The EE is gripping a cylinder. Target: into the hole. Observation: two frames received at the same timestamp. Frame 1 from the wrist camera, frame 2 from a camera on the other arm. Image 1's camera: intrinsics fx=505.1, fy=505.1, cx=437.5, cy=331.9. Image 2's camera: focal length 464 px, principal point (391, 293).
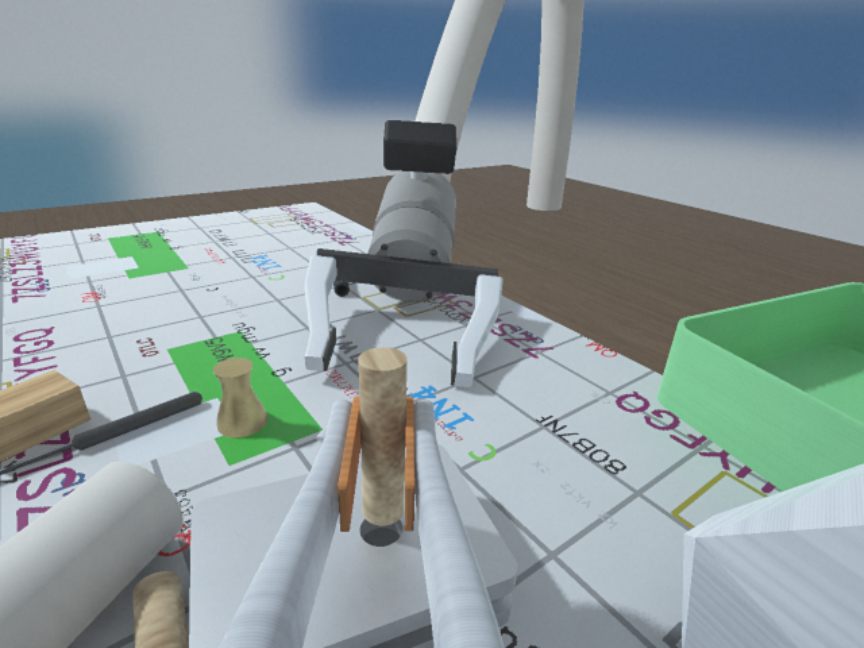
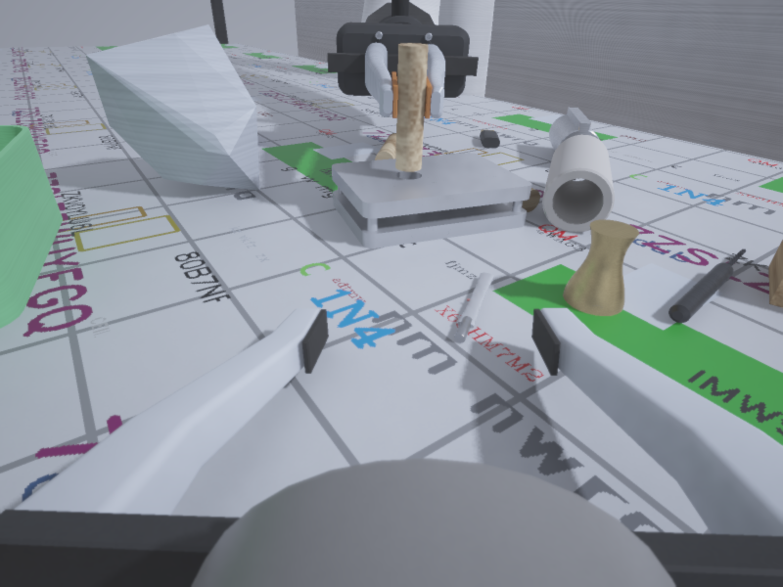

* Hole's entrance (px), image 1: (381, 528)
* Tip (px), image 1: (383, 509)
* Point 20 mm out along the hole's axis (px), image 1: (380, 484)
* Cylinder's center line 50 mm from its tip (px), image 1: (382, 381)
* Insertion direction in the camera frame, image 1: [-0.04, 0.89, 0.46]
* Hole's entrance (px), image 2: (408, 175)
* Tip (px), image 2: (408, 167)
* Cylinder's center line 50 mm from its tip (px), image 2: (412, 63)
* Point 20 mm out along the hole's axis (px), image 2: (410, 137)
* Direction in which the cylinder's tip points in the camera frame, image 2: [-0.02, 0.83, 0.55]
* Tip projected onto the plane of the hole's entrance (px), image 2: (408, 177)
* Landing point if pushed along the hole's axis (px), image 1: (383, 520)

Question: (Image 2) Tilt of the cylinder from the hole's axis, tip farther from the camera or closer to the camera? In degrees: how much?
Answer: Farther, 2 deg

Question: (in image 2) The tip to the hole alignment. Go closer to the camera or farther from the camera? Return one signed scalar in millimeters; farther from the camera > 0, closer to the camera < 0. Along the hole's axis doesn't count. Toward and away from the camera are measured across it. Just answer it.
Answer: 3.3

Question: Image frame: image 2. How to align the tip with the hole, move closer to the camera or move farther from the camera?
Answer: Farther

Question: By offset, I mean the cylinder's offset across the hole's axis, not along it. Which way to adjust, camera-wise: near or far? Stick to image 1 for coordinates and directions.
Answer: Near.

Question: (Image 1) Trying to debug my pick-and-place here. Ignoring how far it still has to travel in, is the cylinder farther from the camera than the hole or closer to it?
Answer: Farther
